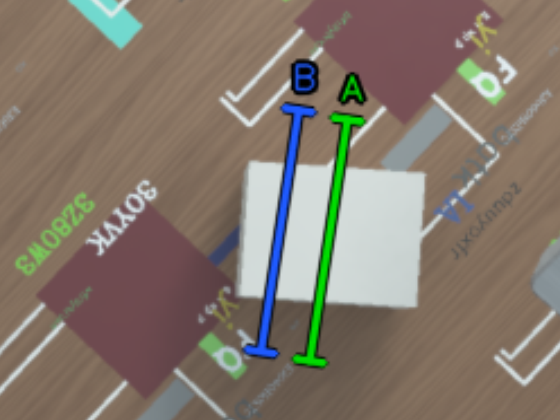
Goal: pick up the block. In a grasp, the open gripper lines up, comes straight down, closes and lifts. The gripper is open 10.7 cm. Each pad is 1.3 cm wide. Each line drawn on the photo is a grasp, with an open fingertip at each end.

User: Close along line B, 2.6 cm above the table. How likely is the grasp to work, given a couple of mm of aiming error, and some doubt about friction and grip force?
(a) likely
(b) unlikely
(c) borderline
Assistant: a
